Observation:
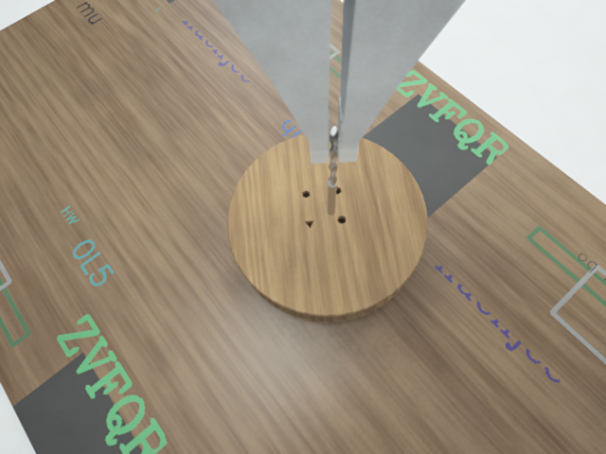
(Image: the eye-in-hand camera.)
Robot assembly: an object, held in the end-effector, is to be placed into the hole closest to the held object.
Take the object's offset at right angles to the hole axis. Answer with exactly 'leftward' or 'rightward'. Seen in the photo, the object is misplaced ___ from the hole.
leftward

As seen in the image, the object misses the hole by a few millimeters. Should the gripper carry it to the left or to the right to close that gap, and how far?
To the right, 5.1 mm

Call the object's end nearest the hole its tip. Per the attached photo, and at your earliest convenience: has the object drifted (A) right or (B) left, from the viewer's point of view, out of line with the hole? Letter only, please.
B
